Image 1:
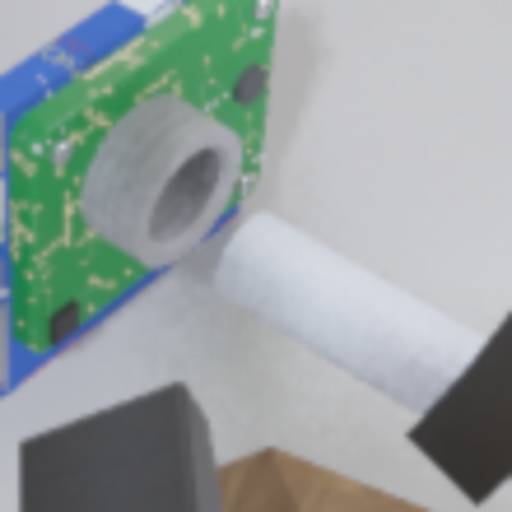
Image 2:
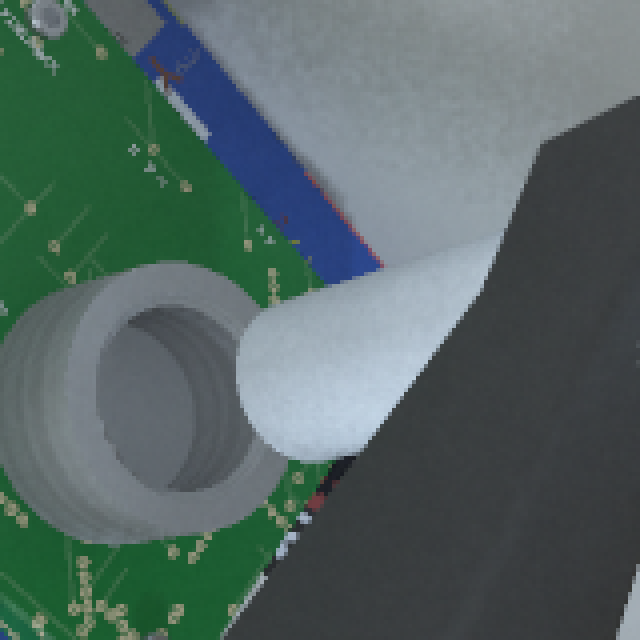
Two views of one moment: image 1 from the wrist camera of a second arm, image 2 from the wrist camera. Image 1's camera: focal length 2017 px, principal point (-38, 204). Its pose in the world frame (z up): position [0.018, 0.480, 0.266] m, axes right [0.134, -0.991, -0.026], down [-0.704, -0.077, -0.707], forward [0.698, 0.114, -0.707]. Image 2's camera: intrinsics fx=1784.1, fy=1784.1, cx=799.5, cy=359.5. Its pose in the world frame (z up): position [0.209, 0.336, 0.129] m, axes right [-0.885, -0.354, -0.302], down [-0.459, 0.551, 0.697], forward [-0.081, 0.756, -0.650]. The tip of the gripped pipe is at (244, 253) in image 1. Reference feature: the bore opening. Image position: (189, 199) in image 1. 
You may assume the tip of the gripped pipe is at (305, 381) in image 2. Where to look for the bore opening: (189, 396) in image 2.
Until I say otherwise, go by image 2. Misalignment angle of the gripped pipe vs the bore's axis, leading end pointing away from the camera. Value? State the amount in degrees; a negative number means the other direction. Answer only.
1.7

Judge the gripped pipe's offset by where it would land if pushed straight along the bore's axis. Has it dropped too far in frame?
Yes

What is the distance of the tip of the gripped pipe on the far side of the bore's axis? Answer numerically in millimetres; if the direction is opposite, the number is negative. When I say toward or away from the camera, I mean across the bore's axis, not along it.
2.2

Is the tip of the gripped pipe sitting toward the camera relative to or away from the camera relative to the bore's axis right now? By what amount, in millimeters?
away, 2.2 mm

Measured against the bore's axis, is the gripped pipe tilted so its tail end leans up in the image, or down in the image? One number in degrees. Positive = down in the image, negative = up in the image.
-2.5
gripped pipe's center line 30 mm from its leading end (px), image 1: (409, 351)
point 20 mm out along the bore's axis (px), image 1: (289, 264)
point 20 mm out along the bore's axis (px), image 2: (338, 363)
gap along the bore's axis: 13.0 mm
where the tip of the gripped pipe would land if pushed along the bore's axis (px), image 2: (211, 401)
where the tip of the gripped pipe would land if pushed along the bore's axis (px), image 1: (180, 211)

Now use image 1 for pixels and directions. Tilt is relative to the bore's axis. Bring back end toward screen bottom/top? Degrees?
Toward screen bottom, 2.4°

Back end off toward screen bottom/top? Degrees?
Toward screen top, 2.4°
